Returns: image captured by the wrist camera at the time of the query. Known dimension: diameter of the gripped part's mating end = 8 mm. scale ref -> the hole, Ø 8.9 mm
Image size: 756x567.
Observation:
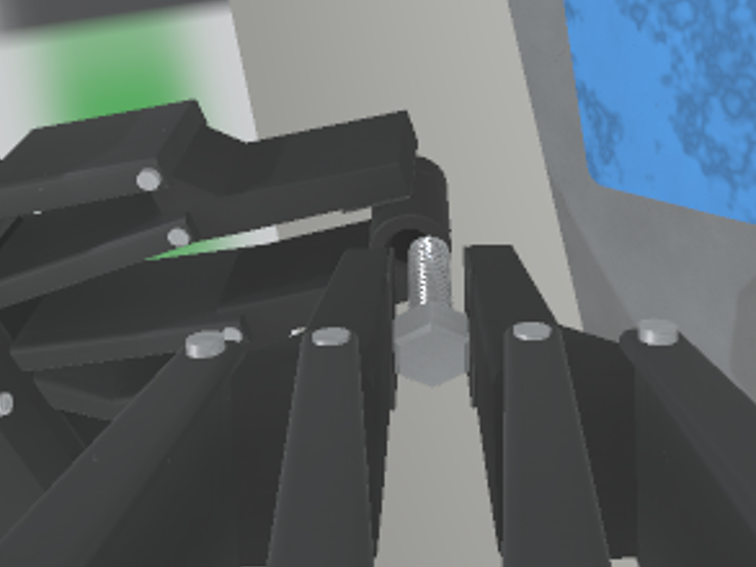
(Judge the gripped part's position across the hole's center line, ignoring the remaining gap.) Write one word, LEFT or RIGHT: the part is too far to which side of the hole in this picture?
RIGHT
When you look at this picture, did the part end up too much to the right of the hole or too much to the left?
right
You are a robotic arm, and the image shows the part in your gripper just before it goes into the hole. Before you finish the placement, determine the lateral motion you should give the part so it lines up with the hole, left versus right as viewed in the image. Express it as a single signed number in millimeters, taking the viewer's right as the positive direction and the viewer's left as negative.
-3.7 mm
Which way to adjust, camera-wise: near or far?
Far.
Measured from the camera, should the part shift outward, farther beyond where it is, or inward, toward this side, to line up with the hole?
Outward
